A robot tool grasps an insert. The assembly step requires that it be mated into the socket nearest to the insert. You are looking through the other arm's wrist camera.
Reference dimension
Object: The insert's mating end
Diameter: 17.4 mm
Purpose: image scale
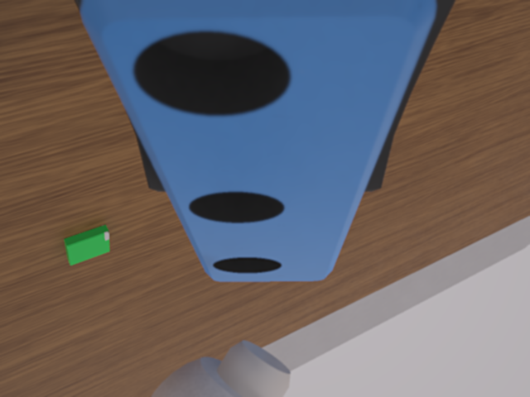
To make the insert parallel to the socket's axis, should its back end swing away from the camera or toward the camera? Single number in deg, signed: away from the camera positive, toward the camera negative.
-17
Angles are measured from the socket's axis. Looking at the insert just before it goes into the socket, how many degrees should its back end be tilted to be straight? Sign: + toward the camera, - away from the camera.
+17°
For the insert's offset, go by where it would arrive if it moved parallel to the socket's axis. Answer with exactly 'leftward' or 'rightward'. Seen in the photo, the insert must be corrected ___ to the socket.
leftward
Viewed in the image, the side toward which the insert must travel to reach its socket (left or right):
Left
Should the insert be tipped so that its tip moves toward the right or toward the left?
Its tip should move toward the left.
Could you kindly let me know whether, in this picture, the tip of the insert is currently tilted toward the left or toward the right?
The tip is tilted toward the right.
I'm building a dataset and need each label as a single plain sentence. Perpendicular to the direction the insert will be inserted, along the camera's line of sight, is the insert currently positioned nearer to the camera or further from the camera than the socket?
It is positioned nearer to the camera.
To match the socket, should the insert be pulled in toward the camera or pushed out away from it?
Pushed out
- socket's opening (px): (247, 265)
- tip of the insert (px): (266, 356)
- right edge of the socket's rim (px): (281, 265)
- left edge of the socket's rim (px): (212, 265)
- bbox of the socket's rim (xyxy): [212, 257, 281, 273]
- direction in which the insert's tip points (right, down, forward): [0.54, -0.84, 0.05]
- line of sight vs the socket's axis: 76 degrees
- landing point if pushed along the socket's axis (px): (265, 256)
